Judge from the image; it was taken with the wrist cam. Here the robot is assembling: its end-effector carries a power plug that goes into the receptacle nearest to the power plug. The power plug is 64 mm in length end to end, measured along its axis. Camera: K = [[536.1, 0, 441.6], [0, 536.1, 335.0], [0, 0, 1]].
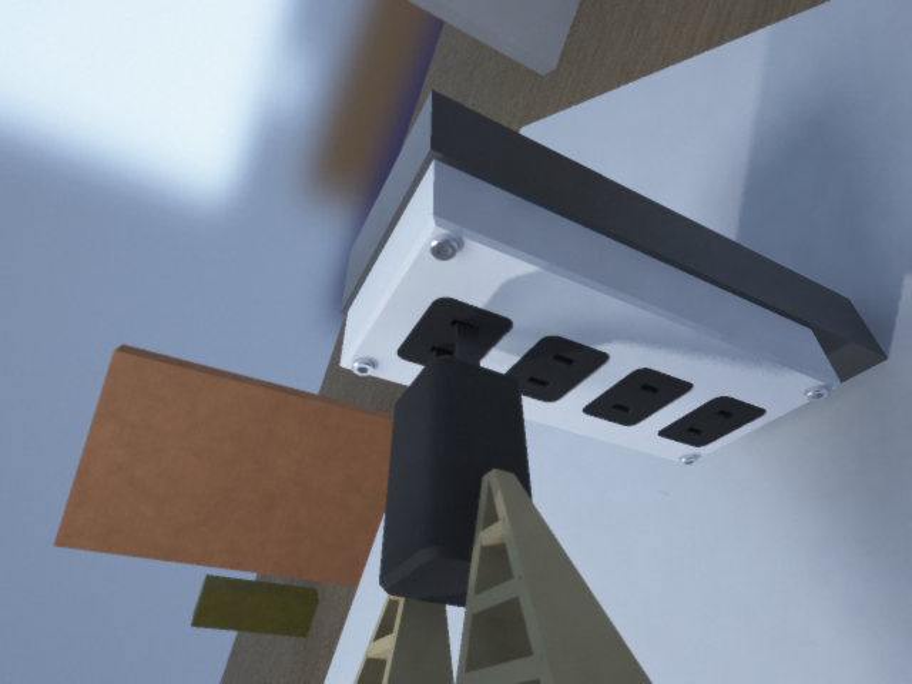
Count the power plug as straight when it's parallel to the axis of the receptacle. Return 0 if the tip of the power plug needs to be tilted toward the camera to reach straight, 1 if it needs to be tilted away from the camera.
0
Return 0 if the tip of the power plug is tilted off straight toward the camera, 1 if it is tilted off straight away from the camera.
1
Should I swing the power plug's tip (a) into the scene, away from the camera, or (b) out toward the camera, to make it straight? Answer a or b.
b
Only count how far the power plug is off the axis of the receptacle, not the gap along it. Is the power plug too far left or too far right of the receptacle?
right
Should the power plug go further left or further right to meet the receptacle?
left
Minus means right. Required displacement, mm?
0.6 mm
